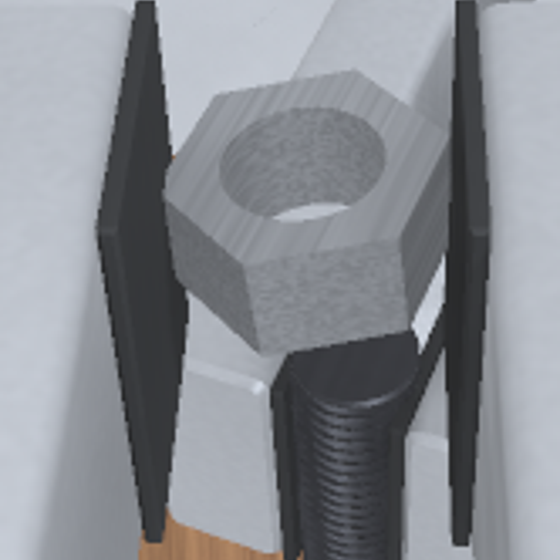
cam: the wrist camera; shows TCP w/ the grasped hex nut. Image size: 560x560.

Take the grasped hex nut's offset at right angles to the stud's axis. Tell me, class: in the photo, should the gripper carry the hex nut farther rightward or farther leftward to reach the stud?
It should carry it farther rightward.
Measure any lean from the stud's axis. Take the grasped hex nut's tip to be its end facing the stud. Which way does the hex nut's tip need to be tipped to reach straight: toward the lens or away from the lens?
Away from the lens, by 6°.
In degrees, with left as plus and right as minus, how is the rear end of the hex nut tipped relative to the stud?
+5°
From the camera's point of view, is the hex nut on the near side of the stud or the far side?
The near side.
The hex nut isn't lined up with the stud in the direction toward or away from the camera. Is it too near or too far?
Too near
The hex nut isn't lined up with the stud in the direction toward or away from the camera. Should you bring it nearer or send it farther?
Farther
